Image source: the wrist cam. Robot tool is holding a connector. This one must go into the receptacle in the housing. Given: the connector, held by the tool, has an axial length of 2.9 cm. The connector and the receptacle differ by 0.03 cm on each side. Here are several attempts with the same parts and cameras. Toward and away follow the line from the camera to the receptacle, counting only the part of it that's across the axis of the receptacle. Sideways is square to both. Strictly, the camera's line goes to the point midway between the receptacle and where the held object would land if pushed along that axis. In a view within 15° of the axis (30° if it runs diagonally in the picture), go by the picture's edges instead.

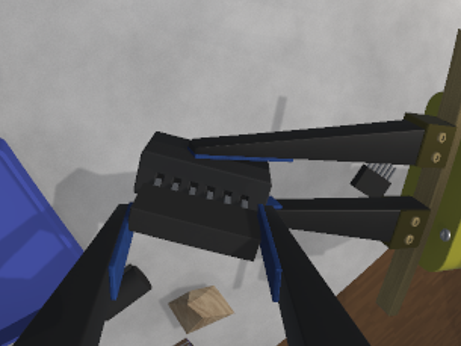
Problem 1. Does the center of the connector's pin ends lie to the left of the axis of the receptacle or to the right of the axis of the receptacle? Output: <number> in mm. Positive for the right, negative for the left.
+0.2
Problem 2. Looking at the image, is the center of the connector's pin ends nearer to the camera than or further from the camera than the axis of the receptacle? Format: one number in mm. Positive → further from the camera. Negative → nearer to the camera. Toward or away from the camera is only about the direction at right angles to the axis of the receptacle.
0.0
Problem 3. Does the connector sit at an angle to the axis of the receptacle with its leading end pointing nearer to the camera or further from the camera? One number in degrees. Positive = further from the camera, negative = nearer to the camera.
0.0
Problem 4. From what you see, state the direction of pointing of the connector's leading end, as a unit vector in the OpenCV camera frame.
[0.11, -0.30, 0.95]
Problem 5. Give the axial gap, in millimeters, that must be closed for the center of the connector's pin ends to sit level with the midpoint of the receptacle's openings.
2.6 mm

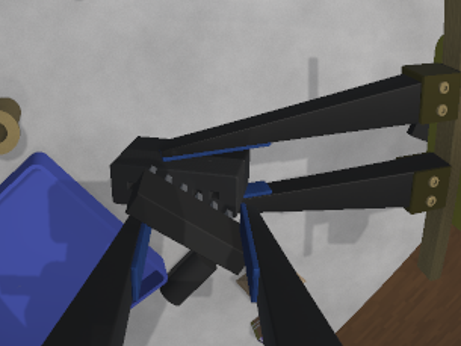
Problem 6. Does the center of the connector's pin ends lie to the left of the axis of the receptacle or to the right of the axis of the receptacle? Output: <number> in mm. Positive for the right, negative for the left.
+4.8
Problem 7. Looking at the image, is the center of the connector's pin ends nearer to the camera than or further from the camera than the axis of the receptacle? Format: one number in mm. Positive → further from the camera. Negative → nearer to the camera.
-4.7
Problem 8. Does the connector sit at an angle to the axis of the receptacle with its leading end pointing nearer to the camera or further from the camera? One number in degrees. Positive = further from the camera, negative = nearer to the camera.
+11.4
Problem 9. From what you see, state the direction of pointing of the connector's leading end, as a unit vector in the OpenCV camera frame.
[0.03, -0.32, 0.95]
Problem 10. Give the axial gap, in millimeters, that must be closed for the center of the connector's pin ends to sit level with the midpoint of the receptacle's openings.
2.3 mm
